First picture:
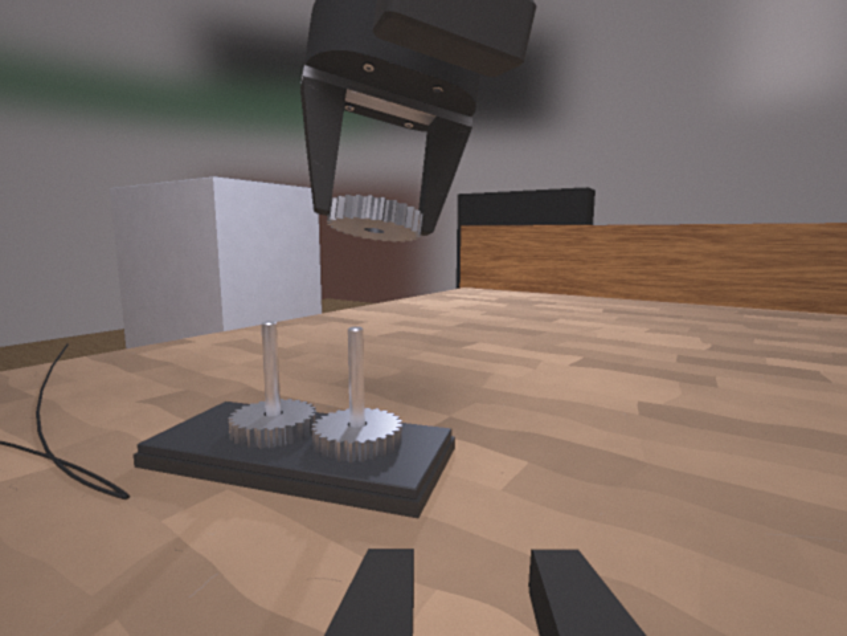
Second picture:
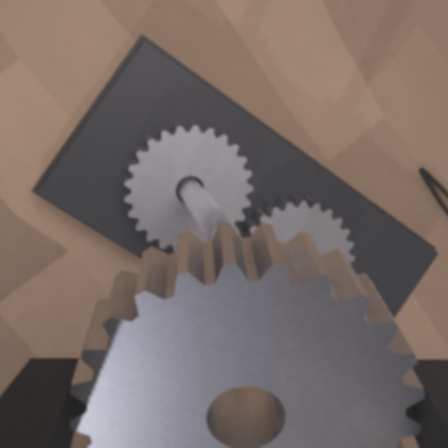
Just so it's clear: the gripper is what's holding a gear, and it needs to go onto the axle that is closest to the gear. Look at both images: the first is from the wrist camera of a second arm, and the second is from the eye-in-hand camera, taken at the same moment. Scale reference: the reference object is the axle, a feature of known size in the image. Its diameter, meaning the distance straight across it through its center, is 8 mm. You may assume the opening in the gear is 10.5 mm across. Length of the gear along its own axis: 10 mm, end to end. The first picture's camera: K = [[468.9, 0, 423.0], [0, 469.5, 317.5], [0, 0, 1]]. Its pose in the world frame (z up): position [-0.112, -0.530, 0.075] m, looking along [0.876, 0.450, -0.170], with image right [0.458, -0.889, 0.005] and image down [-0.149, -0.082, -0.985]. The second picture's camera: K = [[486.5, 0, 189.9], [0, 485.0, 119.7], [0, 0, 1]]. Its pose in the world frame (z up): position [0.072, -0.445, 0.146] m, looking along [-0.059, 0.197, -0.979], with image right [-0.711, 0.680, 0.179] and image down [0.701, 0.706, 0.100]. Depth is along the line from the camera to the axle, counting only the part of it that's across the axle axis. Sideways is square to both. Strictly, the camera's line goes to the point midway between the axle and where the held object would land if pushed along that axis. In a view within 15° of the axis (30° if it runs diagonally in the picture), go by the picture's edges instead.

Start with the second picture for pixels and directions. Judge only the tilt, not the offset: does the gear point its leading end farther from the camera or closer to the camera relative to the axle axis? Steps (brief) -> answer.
Leading end at (238, 360)
10 mm back along its center line: (245, 416)
If it were straight, that would be at (259, 404)
The difference has a component of 3.9 px farther from the camera
At about 6.65 px/mm, that's 3.9 / 6.65 = 0.6 mm
Its rear end leans asin(0.6 / 10) = 3° that way, so its leading end points closer to the camera
Answer: Closer
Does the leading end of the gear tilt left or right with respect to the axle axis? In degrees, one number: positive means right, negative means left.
14
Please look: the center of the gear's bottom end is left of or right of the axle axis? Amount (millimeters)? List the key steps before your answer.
Leading end at (238, 360), axle at (226, 238)
Gap along the axis ≈ 48.7 mm
Pushed straight on, it lands at (184, 246)
Its miss has a component of 39.6 px left
Scale that way ≈ 3.99 px/mm
Offset = 39.6 / 3.99 = 9.9 mm
Answer: 9.9 mm left
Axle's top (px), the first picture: (355, 327)
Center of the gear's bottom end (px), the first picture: (374, 230)
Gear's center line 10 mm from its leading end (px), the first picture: (376, 210)
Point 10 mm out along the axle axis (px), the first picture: (355, 308)
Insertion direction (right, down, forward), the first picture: [-0.01, 0.99, 0.17]
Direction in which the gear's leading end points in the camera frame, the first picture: [-0.12, 0.99, -0.05]
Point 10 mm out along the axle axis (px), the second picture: (237, 253)
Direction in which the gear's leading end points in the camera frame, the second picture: [0.00, -0.27, 0.96]
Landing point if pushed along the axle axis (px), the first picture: (375, 326)
